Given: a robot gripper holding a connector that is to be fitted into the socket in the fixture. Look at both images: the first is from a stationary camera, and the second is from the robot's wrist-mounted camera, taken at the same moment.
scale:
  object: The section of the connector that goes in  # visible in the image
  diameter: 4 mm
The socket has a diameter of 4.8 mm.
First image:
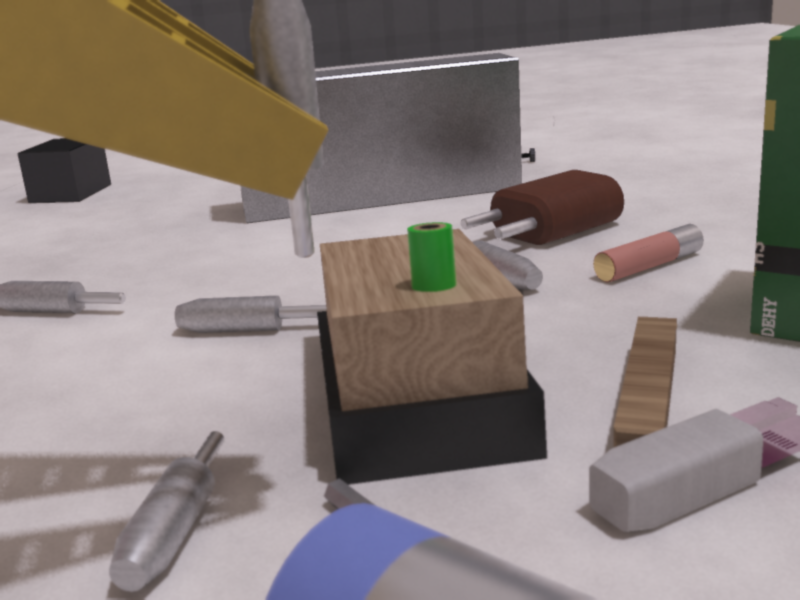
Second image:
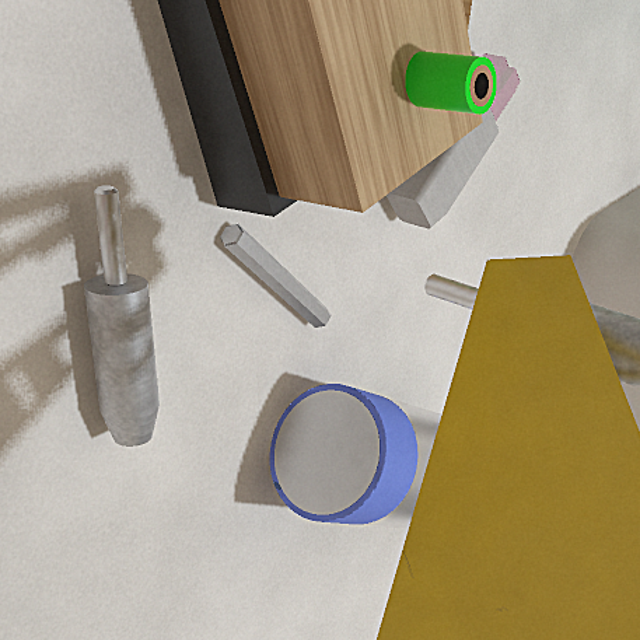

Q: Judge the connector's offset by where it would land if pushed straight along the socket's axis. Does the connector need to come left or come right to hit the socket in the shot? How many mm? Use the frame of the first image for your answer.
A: Right, 26.8 mm
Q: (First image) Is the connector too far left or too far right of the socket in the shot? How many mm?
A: Left, 26.8 mm
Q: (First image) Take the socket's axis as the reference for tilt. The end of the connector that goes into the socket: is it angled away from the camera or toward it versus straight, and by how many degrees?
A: Away from the camera, 6°
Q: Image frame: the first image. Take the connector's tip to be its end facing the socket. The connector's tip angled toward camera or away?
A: away
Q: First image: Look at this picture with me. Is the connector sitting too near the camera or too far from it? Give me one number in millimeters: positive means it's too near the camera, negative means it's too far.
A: +27.8 mm
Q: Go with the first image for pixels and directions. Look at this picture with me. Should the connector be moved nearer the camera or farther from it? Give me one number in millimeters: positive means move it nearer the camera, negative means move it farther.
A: -27.8 mm
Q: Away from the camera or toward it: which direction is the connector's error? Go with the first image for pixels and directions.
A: Toward the camera.
